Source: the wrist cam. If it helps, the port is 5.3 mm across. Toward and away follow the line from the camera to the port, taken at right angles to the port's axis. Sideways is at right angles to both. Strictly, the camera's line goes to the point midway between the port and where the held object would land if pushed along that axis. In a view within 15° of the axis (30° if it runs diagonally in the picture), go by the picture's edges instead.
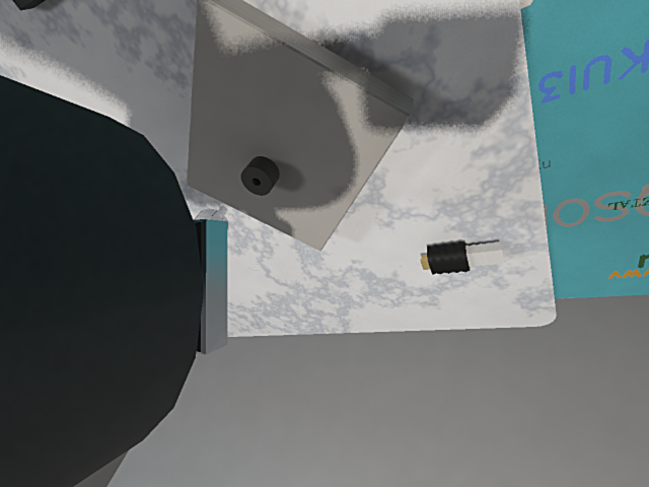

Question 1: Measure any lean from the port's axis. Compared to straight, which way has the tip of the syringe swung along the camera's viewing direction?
Away from the camera
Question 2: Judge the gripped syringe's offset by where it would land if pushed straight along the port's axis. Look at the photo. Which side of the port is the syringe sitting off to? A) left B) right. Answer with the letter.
A
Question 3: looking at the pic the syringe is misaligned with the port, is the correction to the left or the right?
to the right
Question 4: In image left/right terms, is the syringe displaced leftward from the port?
Yes
